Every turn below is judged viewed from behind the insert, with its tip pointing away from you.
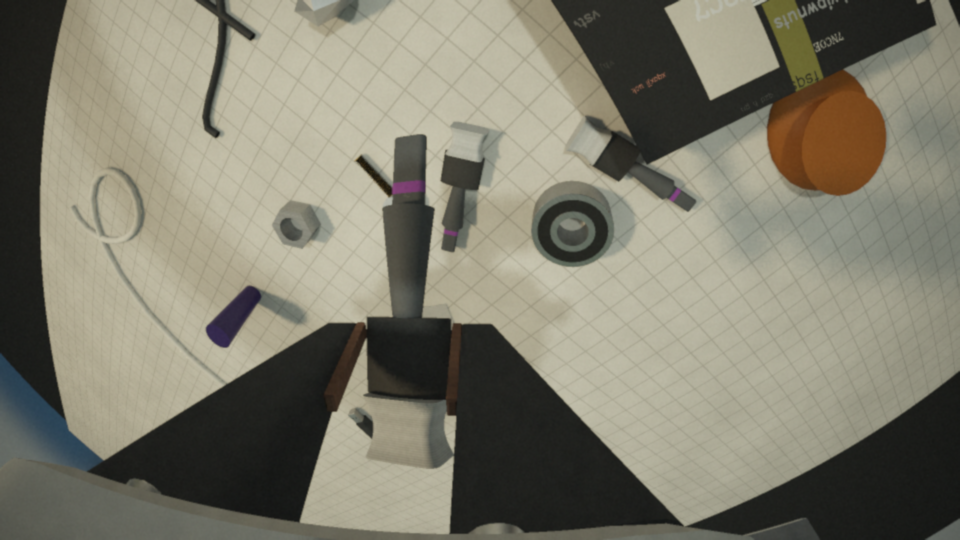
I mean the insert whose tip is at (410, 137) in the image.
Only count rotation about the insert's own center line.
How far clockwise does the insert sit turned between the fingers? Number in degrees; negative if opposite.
-18
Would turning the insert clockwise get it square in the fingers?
yes
